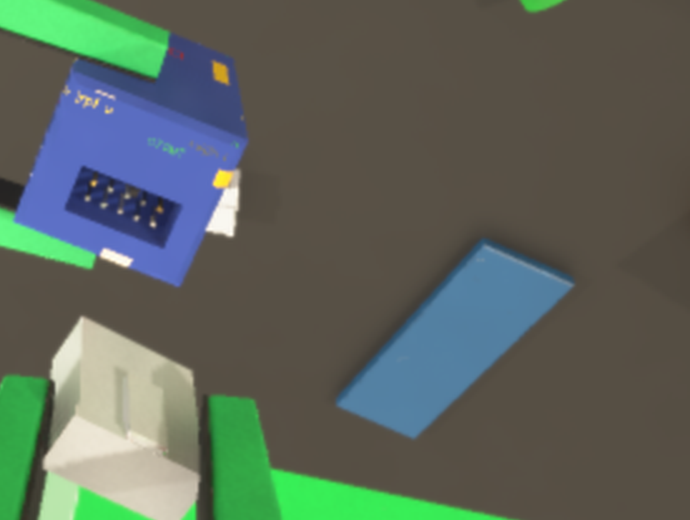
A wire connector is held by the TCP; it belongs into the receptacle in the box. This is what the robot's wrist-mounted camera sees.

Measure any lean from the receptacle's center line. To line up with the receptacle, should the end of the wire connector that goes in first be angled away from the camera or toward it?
away
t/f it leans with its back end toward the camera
false
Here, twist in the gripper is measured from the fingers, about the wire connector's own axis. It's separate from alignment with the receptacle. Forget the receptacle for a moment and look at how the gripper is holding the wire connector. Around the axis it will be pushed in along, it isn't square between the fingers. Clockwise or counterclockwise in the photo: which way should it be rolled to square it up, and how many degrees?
counterclockwise, 27 degrees
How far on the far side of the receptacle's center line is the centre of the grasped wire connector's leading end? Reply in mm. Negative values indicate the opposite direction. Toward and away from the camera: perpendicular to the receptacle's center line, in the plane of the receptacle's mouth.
11
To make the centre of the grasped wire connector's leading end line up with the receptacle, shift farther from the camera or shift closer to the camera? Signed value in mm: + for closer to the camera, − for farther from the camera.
11
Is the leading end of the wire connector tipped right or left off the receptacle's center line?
left
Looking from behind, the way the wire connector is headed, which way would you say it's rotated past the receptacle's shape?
Clockwise.
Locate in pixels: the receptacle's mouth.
(123, 207)
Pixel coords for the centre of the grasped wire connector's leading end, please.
(122, 364)
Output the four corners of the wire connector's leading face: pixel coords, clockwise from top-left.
(82, 315), (191, 369), (160, 411), (52, 359)
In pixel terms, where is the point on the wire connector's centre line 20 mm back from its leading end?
(124, 460)
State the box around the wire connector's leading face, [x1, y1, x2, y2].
[52, 315, 191, 411]
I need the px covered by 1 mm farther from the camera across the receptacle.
5.5
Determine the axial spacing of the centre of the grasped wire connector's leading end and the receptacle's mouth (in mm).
31 mm
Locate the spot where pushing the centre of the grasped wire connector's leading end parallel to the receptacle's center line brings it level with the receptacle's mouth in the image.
(131, 267)
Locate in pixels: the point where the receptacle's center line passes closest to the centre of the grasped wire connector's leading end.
(111, 294)
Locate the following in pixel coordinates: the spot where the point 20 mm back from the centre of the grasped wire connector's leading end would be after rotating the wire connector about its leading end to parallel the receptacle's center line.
(113, 449)
